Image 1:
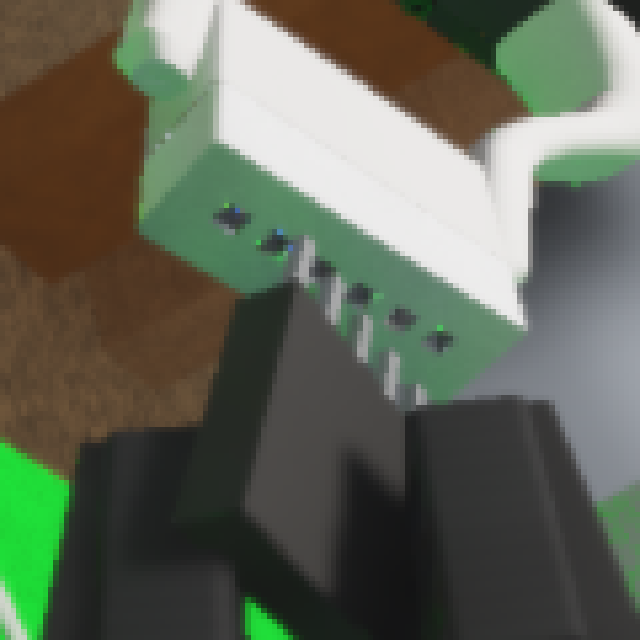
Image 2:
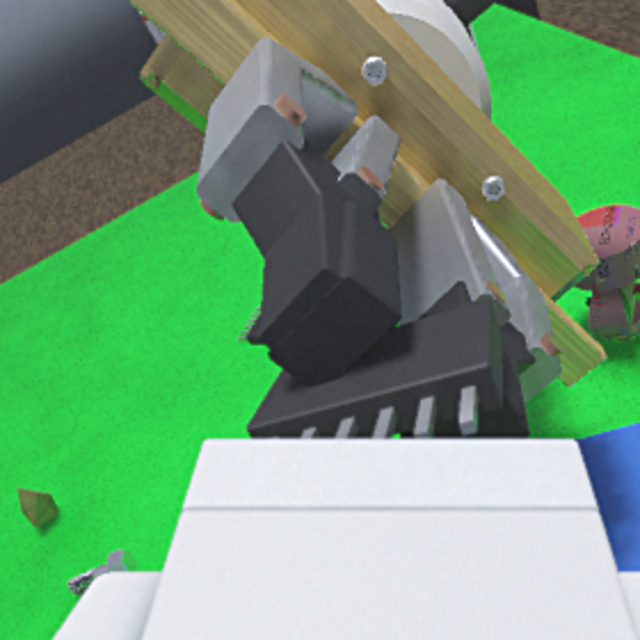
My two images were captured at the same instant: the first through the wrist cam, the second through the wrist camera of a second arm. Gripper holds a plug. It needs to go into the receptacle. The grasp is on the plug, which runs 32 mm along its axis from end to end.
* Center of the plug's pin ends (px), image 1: (375, 337)
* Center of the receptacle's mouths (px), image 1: (339, 284)
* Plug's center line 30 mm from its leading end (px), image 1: (328, 609)
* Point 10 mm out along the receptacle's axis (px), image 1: (347, 357)
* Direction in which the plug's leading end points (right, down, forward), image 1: [0.15, -0.53, 0.84]
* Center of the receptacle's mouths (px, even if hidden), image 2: (390, 487)
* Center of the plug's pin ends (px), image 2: (358, 454)
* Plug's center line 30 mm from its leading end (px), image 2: (391, 353)
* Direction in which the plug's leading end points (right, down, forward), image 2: [-0.12, 0.48, -0.87]
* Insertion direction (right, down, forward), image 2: [0.00, 0.62, -0.78]
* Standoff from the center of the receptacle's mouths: 5.2 mm
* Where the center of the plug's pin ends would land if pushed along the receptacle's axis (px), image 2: (356, 486)
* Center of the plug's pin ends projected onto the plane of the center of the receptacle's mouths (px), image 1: (370, 300)
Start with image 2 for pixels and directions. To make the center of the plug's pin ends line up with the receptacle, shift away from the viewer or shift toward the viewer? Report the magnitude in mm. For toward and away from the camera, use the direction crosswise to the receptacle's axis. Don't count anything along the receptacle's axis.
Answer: 0.0 mm
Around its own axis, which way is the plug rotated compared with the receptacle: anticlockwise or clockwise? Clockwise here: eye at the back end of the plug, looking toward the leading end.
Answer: Clockwise
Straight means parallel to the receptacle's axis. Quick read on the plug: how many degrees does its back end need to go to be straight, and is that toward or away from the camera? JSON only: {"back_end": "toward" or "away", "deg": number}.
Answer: {"back_end": "toward", "deg": 9}
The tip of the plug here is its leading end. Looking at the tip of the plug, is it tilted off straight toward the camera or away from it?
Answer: Toward
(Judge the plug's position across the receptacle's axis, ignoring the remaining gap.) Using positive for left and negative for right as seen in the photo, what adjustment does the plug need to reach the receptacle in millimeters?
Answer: -3.6 mm
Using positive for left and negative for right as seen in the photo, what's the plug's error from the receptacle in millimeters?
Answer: +3.6 mm
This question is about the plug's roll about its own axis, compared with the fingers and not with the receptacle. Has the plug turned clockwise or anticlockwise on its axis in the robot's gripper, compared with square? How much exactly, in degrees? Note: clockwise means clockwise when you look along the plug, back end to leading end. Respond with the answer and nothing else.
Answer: Anticlockwise, 28°
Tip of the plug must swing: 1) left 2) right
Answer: 2
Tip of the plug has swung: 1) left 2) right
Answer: 1
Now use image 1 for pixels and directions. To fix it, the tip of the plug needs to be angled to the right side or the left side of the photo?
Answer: It needs to be angled to the left side.
